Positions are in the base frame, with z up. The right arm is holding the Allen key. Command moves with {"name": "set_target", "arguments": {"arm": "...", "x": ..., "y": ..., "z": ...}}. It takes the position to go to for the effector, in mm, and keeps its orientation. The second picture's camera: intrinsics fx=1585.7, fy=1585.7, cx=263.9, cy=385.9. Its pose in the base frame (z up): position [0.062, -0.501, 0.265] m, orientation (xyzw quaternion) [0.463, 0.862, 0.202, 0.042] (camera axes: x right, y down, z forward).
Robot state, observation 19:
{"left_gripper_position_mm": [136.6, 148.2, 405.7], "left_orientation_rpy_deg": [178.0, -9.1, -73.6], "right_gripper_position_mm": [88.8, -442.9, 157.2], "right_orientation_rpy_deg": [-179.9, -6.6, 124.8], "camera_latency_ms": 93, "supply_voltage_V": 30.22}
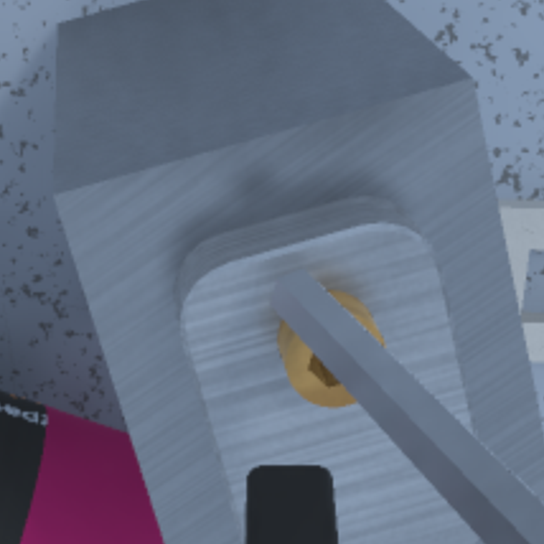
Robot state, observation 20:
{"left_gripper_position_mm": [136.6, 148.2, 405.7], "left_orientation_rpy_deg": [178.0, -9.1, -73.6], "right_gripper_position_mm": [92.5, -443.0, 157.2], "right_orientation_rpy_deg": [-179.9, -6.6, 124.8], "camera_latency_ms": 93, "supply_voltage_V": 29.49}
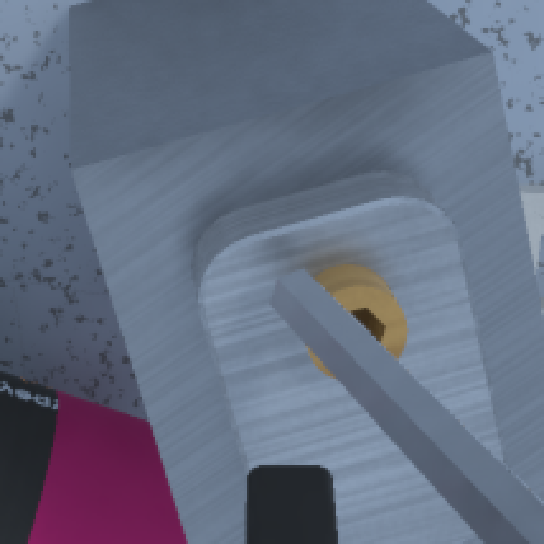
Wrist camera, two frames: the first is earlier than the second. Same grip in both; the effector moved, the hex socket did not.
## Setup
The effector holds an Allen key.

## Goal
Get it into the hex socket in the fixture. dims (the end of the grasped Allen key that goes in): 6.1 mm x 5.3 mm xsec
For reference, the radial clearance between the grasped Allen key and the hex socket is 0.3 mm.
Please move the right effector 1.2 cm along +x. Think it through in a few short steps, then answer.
Now at [92.5, -443.0, 157.2]
Move by [12.0, 0.0, 0.0]
x: 92.5 + 12.0 = 104.5
y: -443.0 + 0.0 = -443.0
z: 157.2 + 0.0 = 157.2
Answer: {"name": "set_target", "arguments": {"arm": "right", "x": 104.5, "y": -443.0, "z": 157.2}}
